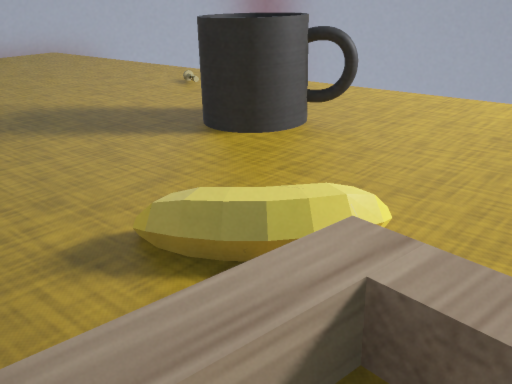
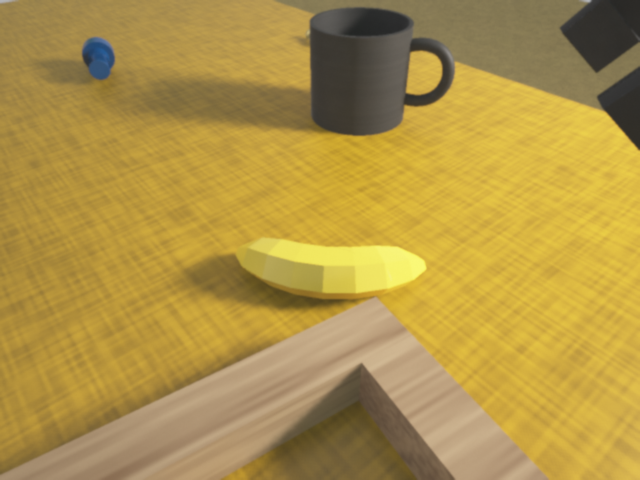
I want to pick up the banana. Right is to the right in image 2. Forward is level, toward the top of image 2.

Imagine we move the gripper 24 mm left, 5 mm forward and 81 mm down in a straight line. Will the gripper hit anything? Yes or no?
No
